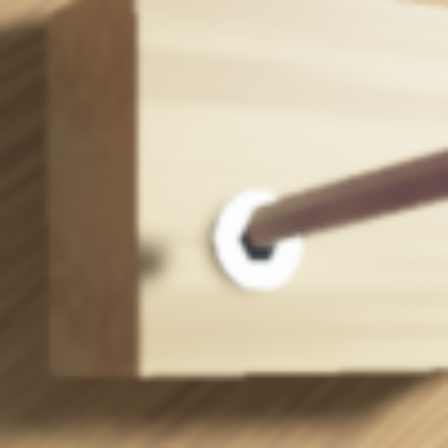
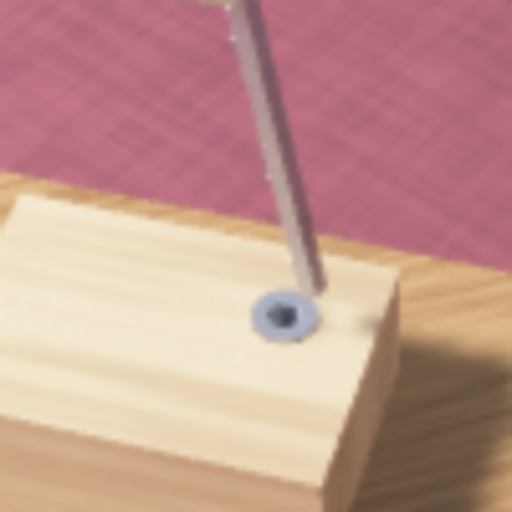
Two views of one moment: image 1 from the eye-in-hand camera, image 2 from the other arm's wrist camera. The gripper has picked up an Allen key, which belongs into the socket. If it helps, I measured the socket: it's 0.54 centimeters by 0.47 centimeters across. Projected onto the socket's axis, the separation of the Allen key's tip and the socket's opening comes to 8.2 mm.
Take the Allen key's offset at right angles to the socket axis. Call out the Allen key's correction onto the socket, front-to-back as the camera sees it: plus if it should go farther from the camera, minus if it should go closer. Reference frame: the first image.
+4.7 mm

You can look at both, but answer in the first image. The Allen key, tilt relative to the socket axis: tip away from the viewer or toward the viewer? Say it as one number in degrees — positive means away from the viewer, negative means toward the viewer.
-8

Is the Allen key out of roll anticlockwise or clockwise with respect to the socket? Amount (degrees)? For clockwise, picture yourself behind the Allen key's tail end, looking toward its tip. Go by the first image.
Unclear from this view: somewhere between 20° clockwise and 8° anticlockwise. I'd look again from closer, or from another side.

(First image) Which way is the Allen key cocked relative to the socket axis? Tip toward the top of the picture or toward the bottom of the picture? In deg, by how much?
down, 5°

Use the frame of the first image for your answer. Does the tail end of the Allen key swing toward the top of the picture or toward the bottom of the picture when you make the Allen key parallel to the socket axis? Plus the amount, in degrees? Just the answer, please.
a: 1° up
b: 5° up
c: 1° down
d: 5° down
d
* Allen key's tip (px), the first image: (260, 226)
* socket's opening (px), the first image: (259, 239)
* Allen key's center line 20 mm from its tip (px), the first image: (389, 190)
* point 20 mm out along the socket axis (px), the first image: (363, 225)
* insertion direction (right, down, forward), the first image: [-0.54, 0.00, 0.84]
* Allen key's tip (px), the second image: (313, 287)
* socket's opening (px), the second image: (284, 314)
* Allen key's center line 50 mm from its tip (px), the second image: (254, 50)
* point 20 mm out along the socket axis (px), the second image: (281, 222)
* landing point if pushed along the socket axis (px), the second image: (313, 324)
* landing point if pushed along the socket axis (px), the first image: (220, 232)
